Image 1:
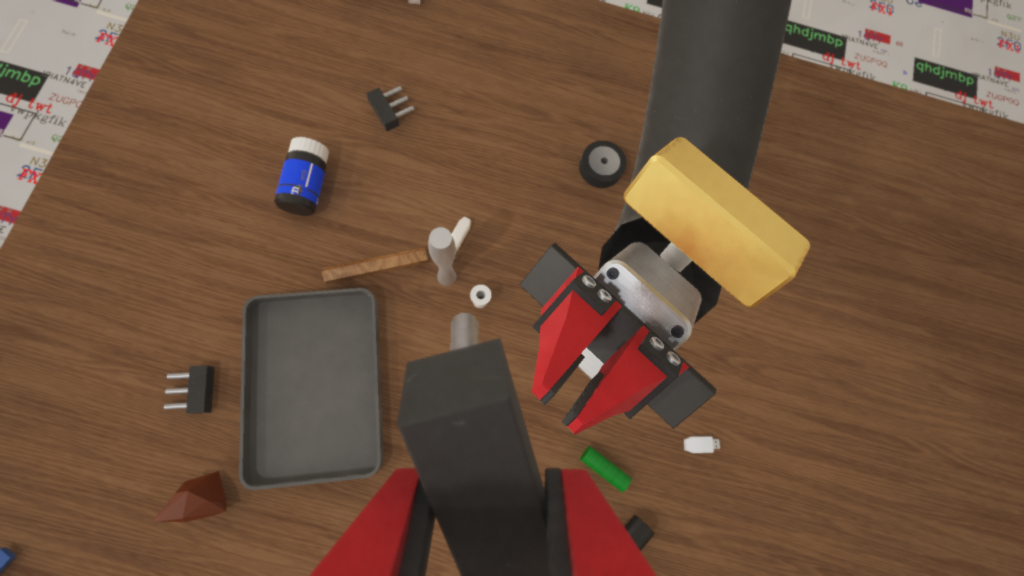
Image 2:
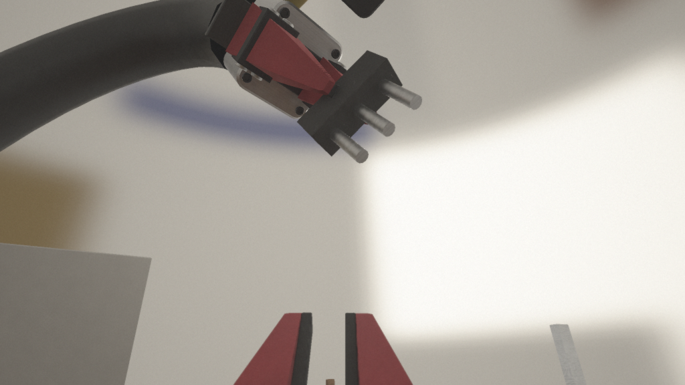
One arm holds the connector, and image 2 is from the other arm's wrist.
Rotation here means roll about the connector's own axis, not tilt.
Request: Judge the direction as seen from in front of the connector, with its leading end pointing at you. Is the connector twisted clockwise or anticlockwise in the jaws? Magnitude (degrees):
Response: clockwise, 14 degrees
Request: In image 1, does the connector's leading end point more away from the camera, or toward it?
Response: away
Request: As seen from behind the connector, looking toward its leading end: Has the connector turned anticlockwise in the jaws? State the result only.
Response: yes
